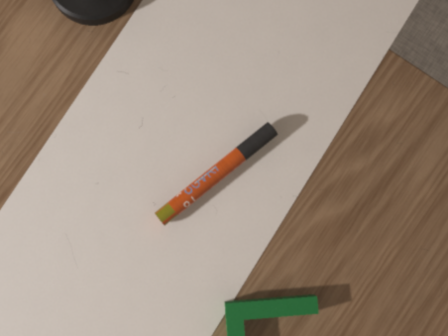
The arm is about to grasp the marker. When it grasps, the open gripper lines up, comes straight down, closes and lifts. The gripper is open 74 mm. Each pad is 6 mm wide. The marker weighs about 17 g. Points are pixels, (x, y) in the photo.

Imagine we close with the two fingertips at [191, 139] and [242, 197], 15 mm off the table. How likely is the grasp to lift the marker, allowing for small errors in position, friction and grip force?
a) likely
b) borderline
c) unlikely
c
